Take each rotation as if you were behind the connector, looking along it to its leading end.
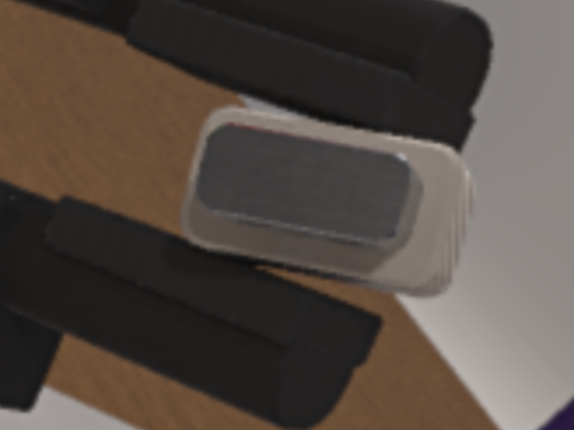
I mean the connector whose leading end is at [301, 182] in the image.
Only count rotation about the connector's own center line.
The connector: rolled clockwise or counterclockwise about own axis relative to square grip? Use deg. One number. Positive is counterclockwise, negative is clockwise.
-9

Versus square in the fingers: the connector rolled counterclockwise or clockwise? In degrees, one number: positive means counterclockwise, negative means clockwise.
-9
